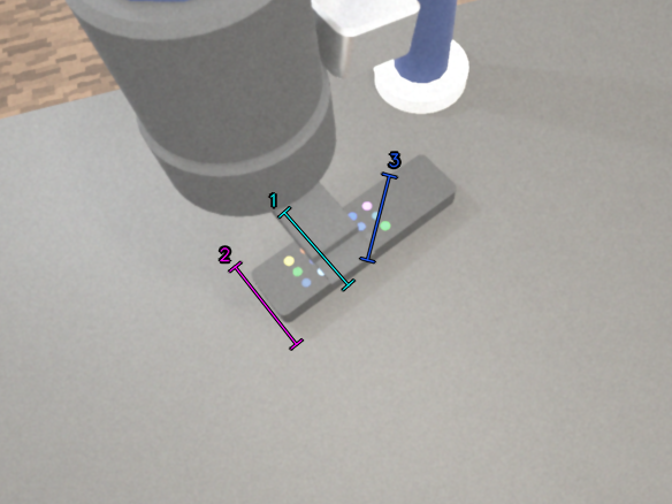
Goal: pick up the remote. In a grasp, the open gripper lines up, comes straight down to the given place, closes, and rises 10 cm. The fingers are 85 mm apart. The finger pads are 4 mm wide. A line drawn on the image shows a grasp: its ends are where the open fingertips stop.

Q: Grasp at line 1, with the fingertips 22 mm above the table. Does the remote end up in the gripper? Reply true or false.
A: false
